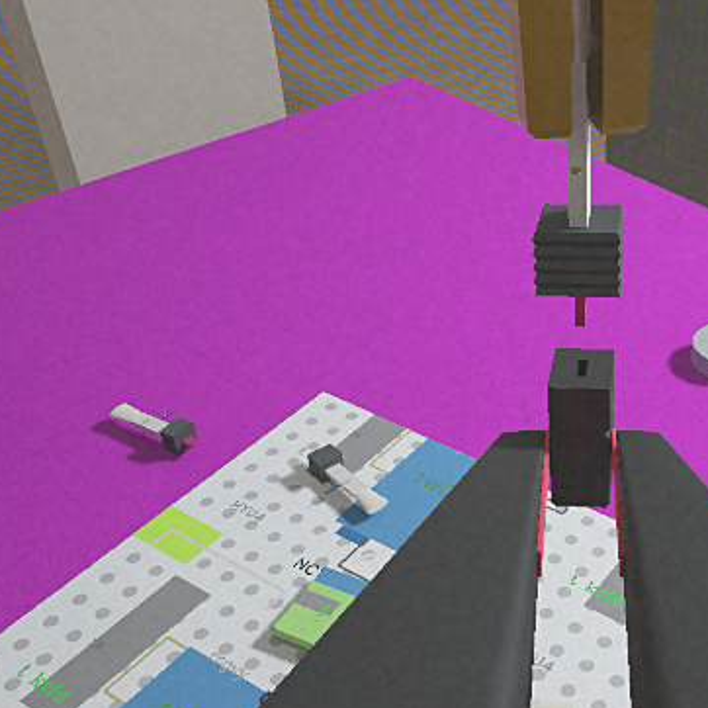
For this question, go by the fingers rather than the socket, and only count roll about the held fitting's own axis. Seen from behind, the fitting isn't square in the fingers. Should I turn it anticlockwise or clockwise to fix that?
anticlockwise
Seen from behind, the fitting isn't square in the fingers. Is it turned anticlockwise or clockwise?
clockwise
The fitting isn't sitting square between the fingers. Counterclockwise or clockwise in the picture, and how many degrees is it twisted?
Clockwise, 15°
